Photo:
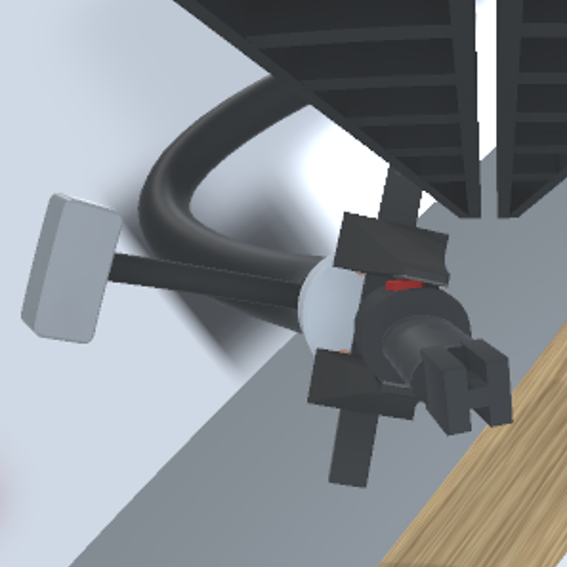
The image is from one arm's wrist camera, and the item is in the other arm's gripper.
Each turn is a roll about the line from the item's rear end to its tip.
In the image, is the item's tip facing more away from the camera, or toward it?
toward
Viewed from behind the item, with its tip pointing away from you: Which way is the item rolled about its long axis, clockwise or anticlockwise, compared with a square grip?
clockwise
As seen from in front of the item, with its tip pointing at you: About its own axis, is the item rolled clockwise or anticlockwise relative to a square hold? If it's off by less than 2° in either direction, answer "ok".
anticlockwise
